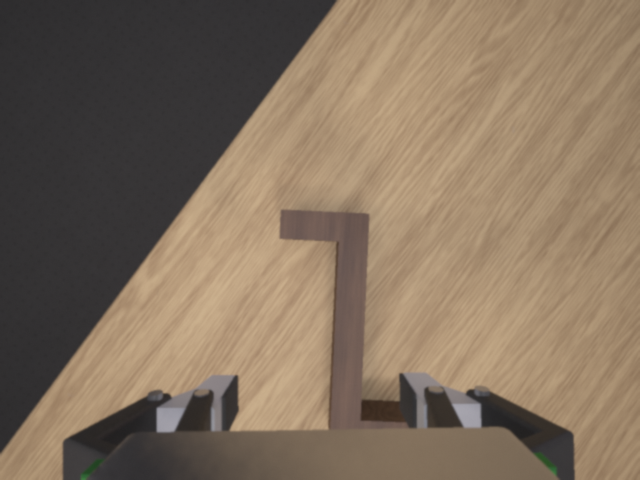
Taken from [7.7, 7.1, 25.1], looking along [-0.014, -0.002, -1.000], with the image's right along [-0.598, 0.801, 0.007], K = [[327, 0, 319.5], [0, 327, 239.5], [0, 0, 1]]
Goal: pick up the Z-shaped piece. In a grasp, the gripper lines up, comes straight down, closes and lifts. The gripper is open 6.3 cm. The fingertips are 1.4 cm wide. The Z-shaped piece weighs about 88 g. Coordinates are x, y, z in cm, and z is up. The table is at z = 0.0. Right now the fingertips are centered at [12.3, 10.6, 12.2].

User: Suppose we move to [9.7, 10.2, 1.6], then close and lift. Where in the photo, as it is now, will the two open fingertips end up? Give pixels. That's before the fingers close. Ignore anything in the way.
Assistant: [291, 292] and [379, 291]

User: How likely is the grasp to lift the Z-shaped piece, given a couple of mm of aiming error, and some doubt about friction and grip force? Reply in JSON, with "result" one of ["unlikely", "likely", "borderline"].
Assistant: {"result": "likely"}

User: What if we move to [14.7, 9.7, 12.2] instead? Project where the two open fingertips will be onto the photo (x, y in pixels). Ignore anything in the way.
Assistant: [183, 426] and [344, 424]

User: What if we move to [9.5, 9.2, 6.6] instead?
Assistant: [272, 290] and [383, 289]
